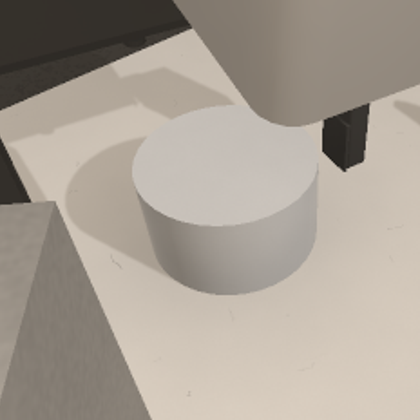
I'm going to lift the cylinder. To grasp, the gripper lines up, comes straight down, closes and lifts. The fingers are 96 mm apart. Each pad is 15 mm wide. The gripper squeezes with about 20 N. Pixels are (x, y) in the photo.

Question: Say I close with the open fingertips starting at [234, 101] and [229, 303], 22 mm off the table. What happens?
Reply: It's held firmly, and lifts cleanly.
